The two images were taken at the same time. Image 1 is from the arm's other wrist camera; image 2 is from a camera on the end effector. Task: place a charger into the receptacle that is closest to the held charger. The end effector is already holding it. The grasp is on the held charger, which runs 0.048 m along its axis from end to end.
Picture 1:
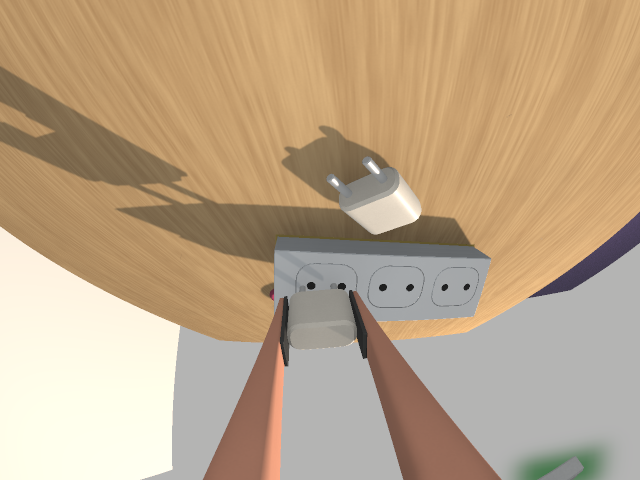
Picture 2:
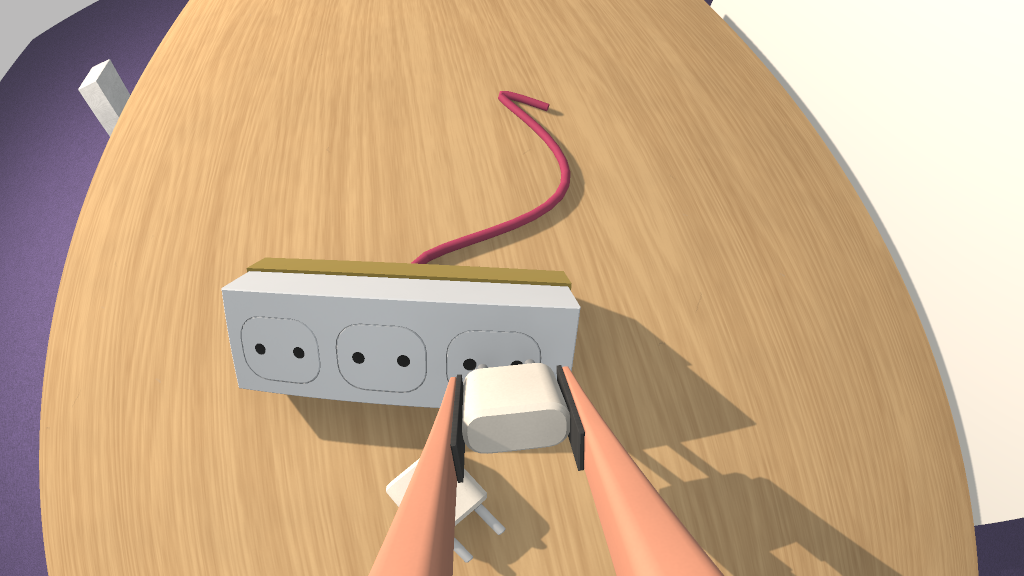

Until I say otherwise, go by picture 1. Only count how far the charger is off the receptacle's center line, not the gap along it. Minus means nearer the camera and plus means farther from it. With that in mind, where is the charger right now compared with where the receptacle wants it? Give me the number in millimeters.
-0.8 mm
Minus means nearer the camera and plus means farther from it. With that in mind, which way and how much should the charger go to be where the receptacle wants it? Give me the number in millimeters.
+0.8 mm
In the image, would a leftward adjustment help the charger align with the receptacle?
No
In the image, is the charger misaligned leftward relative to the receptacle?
Yes
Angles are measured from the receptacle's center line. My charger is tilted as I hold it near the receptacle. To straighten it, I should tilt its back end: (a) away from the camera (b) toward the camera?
b
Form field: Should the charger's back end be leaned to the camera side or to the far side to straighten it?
The back end should be leaned 3° to the camera side.
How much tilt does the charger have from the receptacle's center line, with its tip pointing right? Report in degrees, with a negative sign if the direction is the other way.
1
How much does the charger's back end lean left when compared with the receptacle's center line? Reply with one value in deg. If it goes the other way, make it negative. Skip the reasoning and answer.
1
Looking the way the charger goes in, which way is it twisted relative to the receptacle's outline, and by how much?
Counterclockwise, 8°
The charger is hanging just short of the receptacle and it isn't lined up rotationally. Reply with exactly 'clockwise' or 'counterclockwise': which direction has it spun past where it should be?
counterclockwise
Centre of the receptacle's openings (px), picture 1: [326, 286]
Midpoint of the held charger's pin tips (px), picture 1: [318, 286]
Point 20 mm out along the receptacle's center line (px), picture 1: [329, 302]
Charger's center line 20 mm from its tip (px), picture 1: [319, 305]
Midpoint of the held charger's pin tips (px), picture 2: [506, 365]
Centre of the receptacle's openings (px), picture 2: [493, 365]
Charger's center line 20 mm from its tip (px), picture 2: [510, 389]
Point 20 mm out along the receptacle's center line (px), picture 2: [494, 391]
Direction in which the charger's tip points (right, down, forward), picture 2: [-0.08, -0.25, 0.96]
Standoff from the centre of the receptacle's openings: 0.5 mm
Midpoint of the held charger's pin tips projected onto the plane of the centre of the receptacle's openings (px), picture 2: [506, 365]
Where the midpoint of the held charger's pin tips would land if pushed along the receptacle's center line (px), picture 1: [318, 286]
